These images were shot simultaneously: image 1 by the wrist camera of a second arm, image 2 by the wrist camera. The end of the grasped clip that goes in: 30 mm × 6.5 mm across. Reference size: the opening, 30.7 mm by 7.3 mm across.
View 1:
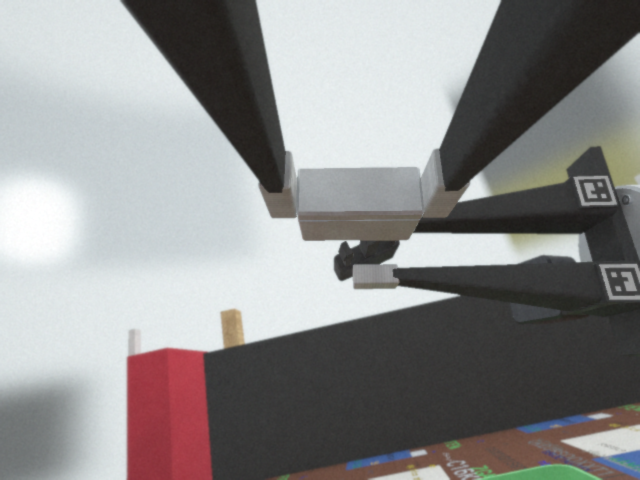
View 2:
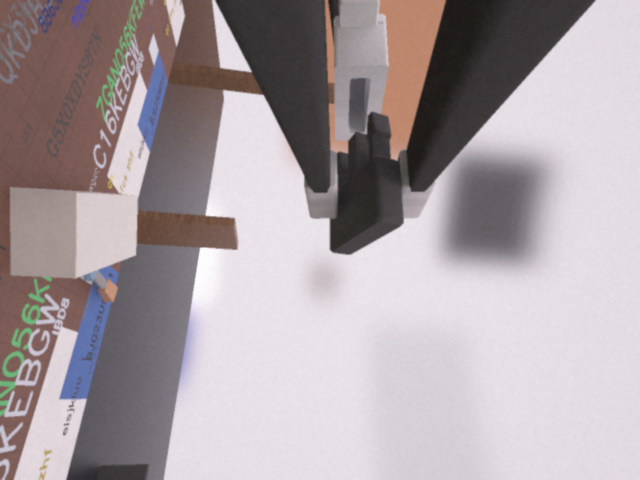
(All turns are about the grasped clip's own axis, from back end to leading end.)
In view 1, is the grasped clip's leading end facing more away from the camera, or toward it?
Toward
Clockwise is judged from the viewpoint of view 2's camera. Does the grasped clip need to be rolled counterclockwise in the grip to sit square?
Yes
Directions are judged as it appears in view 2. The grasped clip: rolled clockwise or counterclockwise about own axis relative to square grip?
Clockwise
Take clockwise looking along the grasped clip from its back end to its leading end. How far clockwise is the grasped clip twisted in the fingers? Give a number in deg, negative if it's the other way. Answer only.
25
